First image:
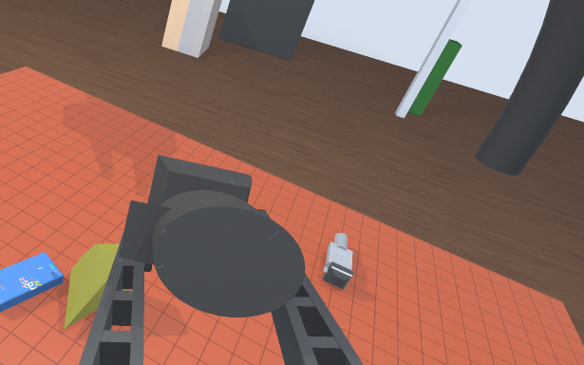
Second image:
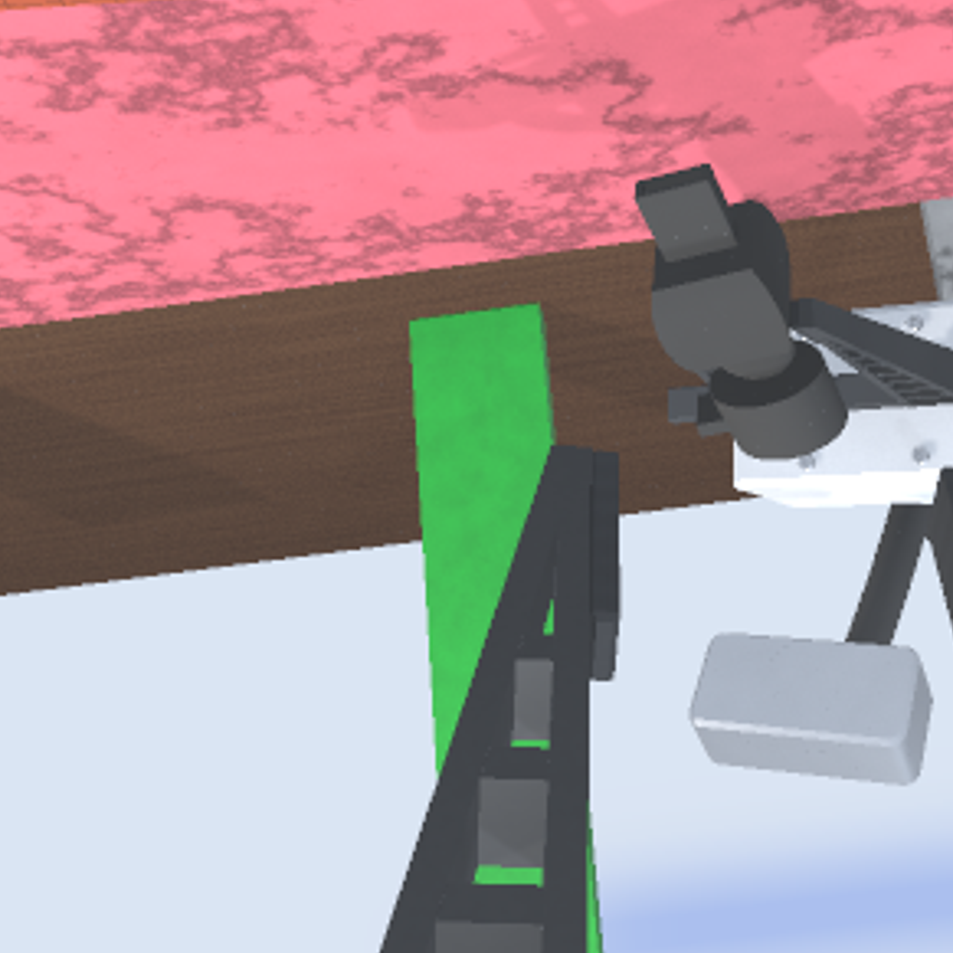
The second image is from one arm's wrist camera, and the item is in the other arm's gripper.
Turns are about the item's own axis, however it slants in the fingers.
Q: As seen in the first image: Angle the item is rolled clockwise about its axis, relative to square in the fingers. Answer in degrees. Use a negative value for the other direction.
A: 9
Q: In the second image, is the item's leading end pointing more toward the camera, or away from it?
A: toward
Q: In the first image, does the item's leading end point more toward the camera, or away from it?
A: away
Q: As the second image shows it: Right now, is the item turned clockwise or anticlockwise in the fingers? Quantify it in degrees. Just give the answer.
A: anticlockwise, 9°
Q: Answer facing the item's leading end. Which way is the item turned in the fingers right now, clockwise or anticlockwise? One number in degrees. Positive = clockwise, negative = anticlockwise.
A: -9
